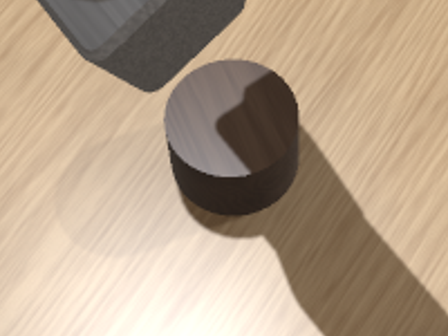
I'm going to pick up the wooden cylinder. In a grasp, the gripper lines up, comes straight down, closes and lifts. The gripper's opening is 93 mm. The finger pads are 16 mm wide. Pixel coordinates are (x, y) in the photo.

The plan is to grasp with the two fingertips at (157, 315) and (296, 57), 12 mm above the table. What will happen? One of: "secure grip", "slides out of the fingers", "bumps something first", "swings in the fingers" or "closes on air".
secure grip
